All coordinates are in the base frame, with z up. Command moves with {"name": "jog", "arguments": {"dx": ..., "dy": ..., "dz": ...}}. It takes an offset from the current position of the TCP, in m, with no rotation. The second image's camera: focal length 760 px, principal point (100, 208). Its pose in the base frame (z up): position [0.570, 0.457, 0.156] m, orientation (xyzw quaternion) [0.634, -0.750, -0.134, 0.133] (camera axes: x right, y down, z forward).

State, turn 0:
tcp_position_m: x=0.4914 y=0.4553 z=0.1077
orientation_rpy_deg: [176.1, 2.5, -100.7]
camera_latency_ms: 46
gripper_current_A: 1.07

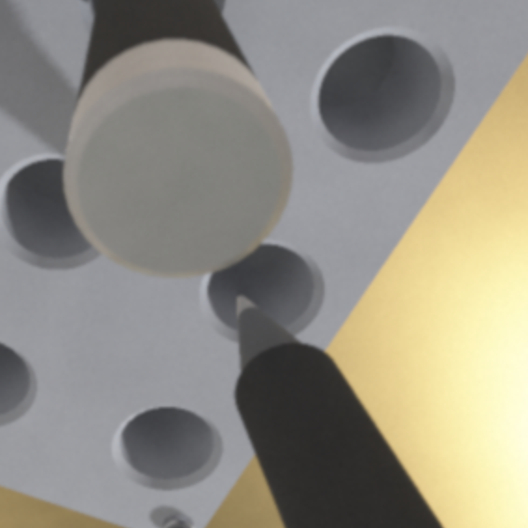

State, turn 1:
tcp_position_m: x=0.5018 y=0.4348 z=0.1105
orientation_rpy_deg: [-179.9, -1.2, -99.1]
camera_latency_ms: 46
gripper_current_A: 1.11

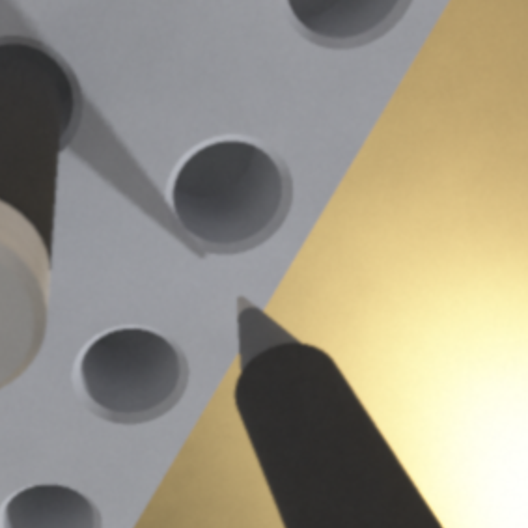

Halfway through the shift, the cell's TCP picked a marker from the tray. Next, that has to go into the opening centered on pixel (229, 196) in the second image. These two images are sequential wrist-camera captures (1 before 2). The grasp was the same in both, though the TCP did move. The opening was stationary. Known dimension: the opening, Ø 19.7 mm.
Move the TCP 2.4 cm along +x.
{"name": "jog", "arguments": {"dx": 0.0240, "dy": 0.0000, "dz": 0.0000}}
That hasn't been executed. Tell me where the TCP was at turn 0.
x=0.4914 y=0.4553 z=0.1077
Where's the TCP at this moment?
x=0.5018 y=0.4348 z=0.1105
